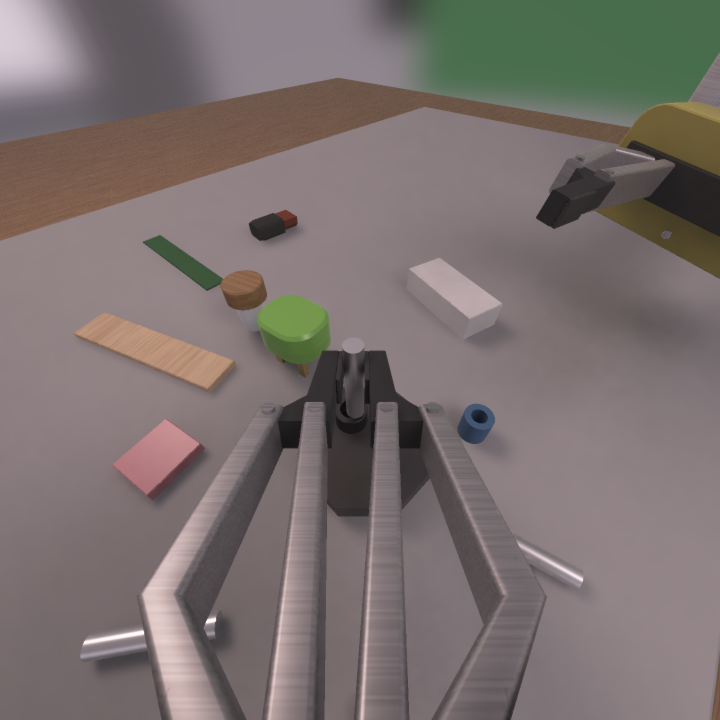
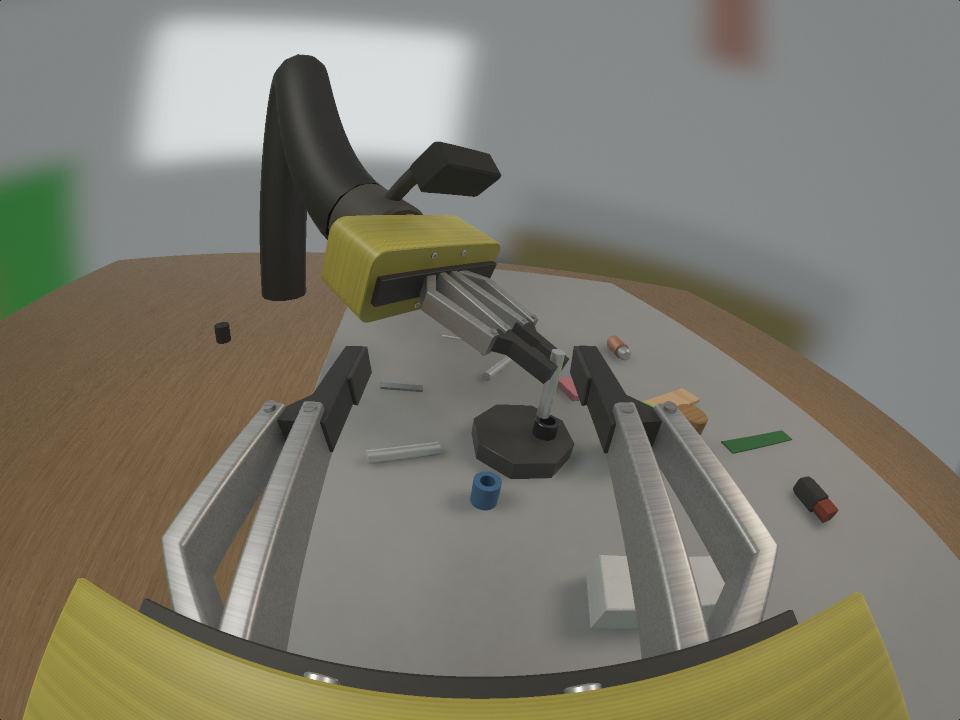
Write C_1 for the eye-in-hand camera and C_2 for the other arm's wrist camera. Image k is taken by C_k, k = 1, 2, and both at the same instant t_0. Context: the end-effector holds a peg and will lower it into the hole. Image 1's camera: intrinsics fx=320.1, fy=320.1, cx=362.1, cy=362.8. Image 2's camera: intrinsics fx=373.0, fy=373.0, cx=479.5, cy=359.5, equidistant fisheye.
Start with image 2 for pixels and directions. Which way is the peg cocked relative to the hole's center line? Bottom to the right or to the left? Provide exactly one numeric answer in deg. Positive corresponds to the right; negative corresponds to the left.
0

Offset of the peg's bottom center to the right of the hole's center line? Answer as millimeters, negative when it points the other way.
-4

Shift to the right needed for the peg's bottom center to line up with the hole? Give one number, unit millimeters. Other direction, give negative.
4
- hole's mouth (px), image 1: x=351, y=408
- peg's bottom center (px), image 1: x=355, y=410
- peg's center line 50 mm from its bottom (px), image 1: x=353, y=346
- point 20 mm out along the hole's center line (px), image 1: x=349, y=387
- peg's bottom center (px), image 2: x=542, y=415
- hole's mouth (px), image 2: x=547, y=420
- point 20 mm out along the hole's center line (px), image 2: x=553, y=397
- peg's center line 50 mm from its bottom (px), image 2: x=558, y=352
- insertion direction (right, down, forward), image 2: [-0.13, 0.89, 0.43]
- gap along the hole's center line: 4 mm
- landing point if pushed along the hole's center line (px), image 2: x=541, y=419
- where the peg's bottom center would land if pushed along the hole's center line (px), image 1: x=355, y=414

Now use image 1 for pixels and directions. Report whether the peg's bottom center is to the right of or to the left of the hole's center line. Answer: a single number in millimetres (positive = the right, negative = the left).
2
